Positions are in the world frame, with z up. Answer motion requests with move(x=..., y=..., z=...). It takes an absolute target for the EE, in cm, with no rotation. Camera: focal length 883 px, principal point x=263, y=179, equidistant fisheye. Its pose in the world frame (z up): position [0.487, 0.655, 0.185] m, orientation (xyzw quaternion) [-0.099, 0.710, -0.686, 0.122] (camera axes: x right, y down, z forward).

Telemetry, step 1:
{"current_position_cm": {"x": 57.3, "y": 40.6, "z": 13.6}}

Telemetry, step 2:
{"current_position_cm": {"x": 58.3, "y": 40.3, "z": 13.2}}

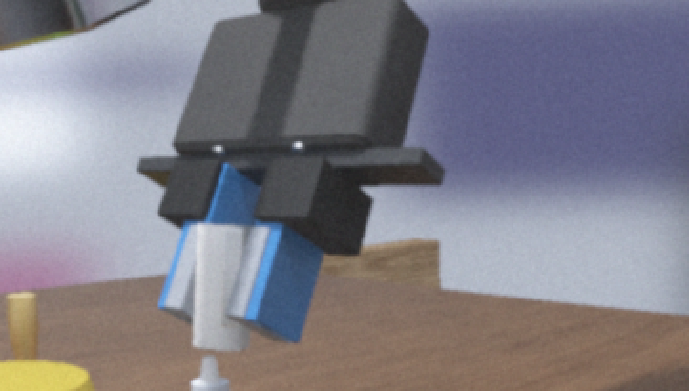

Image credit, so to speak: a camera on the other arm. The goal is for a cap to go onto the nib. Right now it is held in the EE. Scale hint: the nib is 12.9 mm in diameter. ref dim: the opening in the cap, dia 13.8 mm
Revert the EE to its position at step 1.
move(x=57.3, y=40.6, z=13.6)

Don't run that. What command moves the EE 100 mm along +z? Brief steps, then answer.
Now at {"x": 58.3, "y": 40.3, "z": 13.2}
Move by {"x": 0.0, "y": 0.0, "z": 10.0}
x: 58.3 + 0.0 = 58.3
y: 40.3 + 0.0 = 40.3
z: 13.2 + 10.0 = 23.2
So: move(x=58.3, y=40.3, z=23.2)
